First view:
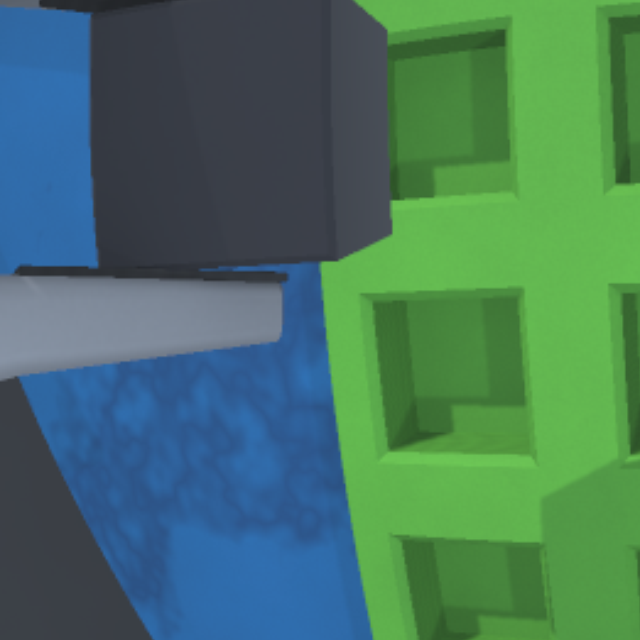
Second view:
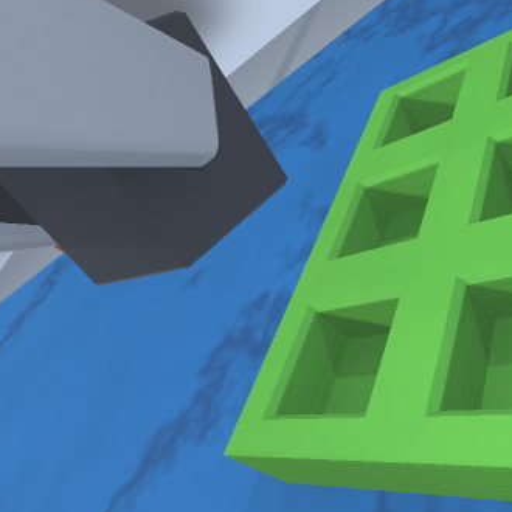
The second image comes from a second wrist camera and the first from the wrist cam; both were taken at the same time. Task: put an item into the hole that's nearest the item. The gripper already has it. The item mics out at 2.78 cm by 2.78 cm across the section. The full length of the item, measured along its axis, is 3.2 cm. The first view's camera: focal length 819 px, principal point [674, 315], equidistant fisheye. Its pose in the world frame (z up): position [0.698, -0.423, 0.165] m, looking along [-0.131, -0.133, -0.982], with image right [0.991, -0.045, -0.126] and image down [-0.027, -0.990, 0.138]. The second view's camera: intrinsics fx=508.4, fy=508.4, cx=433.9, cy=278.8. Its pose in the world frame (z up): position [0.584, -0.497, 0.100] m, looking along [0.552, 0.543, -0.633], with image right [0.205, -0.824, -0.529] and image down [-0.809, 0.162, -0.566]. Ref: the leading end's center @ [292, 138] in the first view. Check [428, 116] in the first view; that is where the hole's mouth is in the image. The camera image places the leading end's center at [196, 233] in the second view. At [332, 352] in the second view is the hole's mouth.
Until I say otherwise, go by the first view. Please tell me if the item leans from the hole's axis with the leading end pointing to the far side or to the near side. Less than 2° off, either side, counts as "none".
far side

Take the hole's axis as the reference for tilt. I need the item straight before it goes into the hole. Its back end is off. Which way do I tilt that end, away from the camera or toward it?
Away from the camera.

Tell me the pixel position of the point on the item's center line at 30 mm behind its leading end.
[207, 131]

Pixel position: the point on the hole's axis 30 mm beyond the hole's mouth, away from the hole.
[349, 99]

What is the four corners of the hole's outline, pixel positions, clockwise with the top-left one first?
[355, 48], [502, 26], [508, 191], [360, 203]

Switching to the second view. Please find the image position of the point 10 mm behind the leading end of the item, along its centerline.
[160, 186]

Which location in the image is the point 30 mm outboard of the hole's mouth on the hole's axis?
[240, 286]

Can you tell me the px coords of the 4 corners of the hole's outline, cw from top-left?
[310, 309], [395, 293], [360, 409], [269, 412]

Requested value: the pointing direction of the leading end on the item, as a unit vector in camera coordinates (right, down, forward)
[0.40, 0.78, 0.48]

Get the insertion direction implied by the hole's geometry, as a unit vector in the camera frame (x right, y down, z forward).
[0.53, 0.57, 0.63]

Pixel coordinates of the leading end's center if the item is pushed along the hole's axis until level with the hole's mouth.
[352, 351]

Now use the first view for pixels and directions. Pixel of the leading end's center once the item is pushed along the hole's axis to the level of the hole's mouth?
[428, 153]
